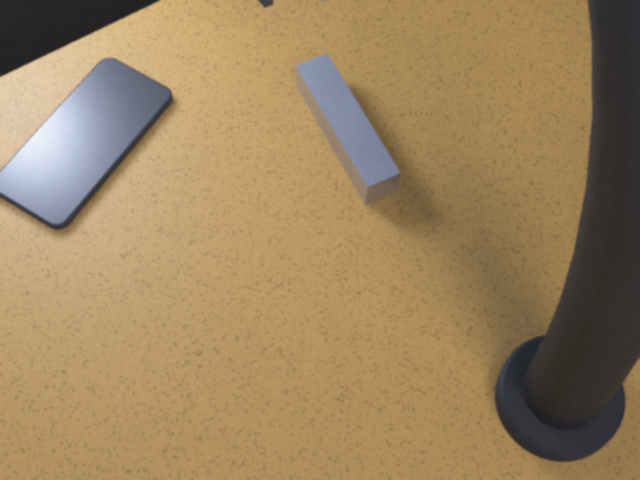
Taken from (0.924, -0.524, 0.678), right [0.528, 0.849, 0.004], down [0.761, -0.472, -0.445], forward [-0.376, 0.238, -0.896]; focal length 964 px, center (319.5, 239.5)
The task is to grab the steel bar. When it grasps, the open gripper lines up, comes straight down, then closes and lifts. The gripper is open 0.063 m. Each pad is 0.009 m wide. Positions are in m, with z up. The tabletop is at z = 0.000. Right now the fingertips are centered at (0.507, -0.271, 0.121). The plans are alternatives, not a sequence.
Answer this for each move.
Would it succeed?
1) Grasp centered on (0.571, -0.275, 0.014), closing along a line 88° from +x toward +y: Yes
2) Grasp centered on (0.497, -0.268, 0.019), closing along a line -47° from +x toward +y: No
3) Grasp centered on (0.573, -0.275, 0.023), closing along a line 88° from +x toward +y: Yes
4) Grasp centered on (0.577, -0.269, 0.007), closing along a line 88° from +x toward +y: Yes
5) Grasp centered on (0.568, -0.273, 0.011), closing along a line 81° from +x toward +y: Yes
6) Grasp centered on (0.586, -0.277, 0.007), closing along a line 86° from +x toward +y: Yes
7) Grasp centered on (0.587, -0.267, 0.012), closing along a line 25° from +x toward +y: No
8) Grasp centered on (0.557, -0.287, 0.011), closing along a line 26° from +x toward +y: No
